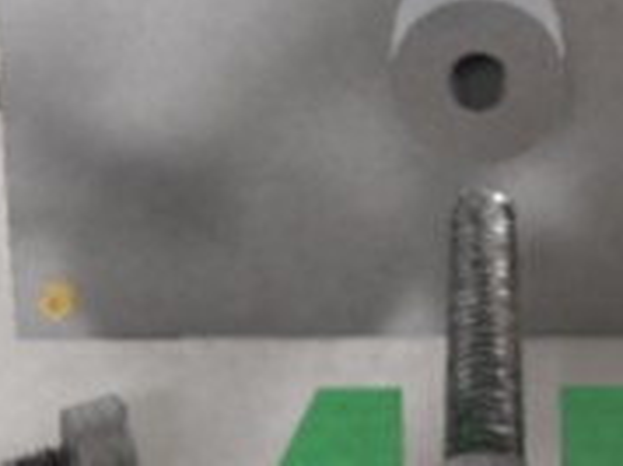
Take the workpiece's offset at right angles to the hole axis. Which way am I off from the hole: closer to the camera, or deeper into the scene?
Deeper into the scene.
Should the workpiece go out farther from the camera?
No
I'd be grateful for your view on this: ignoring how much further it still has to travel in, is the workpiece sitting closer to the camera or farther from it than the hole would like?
farther
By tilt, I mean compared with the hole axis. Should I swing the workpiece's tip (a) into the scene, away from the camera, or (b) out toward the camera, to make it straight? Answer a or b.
a
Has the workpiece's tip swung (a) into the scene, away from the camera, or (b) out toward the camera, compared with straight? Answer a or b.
b
